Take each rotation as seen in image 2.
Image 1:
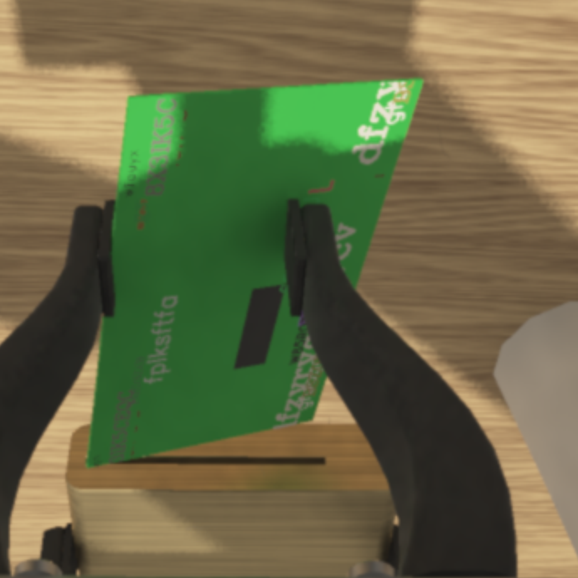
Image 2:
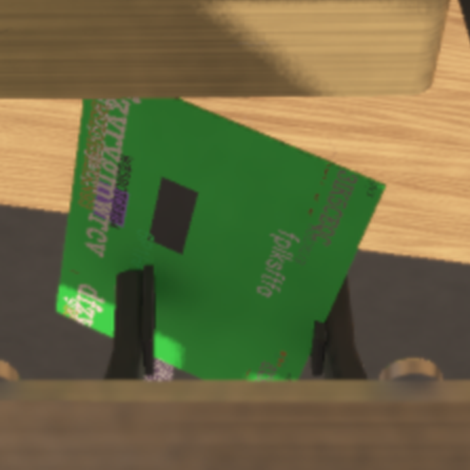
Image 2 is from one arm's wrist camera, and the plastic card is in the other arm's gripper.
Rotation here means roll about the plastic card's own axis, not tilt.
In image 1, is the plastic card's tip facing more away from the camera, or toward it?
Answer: Away
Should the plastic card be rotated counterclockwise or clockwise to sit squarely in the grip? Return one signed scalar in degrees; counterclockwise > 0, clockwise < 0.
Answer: 23
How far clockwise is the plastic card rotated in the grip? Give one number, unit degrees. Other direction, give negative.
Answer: 23
